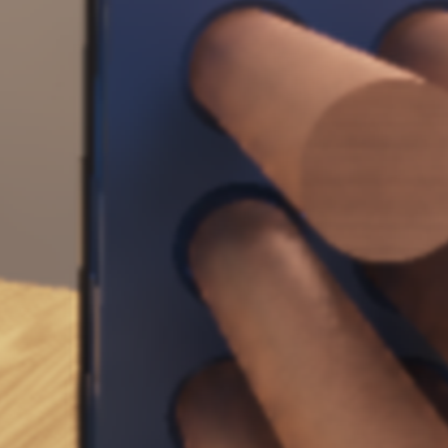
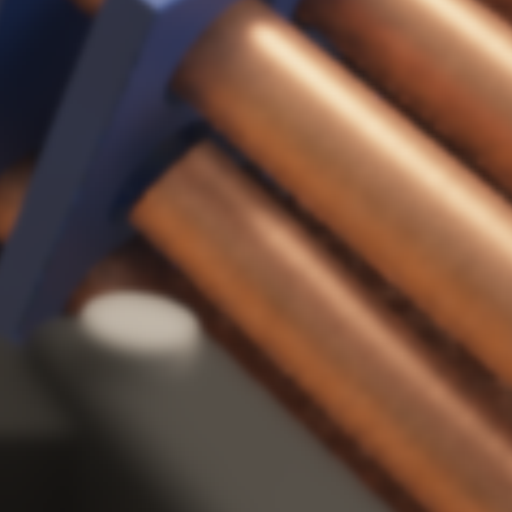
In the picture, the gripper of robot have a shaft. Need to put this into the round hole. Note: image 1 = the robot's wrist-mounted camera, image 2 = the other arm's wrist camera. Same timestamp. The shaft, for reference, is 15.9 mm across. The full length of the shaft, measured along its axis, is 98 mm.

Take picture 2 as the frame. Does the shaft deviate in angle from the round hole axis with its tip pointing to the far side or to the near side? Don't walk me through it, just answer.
Near side
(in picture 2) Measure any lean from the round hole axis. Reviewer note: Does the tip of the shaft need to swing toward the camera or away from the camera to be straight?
The tip needs to swing 11° away from the camera.
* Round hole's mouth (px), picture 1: [240, 249]
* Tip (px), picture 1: [243, 252]
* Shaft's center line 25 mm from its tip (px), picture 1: [292, 328]
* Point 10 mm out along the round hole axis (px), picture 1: [251, 266]
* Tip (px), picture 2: [168, 179]
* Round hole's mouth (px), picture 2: [159, 172]
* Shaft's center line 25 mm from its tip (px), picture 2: [303, 308]
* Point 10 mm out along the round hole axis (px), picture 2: [211, 220]
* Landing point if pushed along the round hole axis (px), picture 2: [160, 172]
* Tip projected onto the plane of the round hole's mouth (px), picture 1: [241, 249]
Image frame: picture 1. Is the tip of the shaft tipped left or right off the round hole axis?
Left
